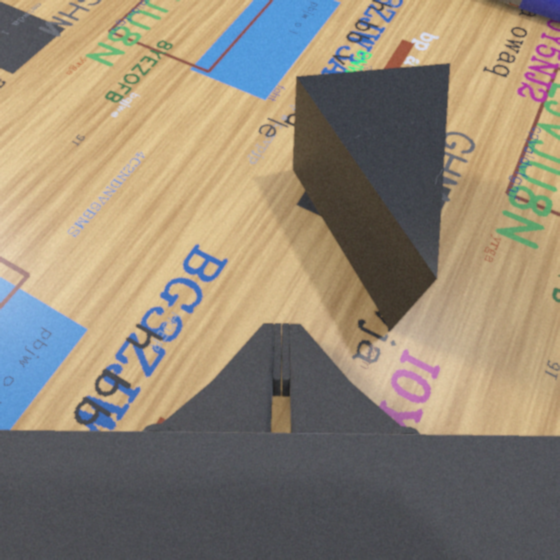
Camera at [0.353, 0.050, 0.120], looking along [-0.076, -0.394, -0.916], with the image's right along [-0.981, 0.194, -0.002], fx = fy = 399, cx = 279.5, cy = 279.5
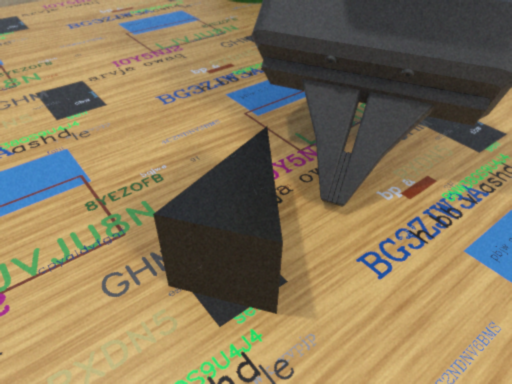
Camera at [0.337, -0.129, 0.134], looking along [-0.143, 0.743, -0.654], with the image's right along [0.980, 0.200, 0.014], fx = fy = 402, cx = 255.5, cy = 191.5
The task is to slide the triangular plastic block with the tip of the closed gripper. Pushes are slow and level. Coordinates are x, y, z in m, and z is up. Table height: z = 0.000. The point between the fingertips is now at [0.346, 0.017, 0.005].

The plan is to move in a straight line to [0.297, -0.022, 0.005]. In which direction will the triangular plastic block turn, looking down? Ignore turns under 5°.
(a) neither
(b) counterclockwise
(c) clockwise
b

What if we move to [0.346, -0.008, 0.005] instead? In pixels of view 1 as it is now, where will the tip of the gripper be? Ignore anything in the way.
[267, 258]

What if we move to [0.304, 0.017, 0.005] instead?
[416, 305]
